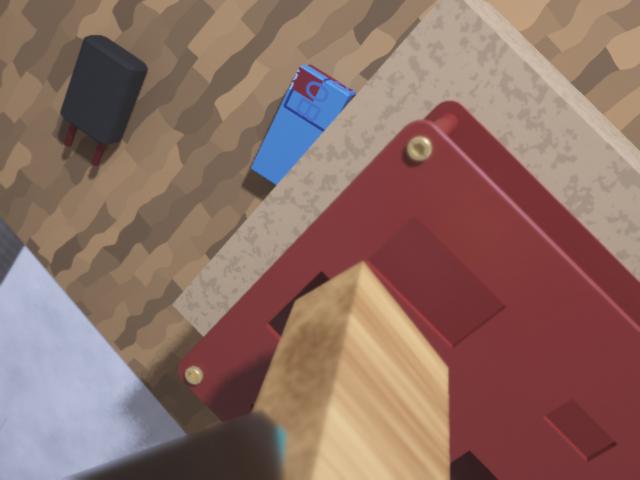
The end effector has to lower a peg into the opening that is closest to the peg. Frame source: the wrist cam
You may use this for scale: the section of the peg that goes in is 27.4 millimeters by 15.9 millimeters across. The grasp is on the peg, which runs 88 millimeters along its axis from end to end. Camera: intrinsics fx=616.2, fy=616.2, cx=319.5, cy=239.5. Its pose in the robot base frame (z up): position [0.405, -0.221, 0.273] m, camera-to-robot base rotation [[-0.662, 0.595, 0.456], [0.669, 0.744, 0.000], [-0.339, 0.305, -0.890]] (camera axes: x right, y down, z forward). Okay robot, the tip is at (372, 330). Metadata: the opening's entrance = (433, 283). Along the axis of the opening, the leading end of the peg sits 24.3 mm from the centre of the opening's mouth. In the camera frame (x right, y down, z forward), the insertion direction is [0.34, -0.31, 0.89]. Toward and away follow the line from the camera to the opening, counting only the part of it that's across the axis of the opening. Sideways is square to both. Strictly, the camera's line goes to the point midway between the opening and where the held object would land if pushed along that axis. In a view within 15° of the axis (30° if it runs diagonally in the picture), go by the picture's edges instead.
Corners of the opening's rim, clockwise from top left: (365, 261), (414, 215), (506, 307), (451, 348)
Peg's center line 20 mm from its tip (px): (360, 401)
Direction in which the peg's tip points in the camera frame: [0.17, -0.45, 0.88]
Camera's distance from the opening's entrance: 13.9 cm
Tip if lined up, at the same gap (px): (410, 331)
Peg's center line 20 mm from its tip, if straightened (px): (340, 384)
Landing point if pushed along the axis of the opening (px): (400, 283)
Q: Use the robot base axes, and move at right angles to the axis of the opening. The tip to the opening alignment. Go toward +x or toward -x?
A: -x
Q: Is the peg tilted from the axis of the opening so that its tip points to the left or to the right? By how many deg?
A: 12° left
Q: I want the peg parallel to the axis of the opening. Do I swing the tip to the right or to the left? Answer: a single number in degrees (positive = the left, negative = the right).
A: -12
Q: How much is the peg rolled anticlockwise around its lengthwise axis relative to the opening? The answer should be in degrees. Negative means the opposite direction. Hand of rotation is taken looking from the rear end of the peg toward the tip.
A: -12
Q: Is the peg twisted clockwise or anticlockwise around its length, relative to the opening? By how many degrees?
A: 12° clockwise
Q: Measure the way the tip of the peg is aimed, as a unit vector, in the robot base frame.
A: [0.02, -0.22, -0.98]
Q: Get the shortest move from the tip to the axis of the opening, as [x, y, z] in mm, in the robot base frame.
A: [-5.9, 4.5, 0.0]
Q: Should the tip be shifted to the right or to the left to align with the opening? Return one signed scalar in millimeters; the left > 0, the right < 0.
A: -6
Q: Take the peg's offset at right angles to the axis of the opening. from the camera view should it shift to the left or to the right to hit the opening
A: to the right
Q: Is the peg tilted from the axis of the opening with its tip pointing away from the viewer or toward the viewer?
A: Toward
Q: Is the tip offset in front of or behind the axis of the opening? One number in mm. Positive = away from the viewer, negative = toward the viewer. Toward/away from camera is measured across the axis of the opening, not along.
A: 4
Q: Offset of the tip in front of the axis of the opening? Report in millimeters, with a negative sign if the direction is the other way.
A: -4
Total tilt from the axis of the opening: 13°
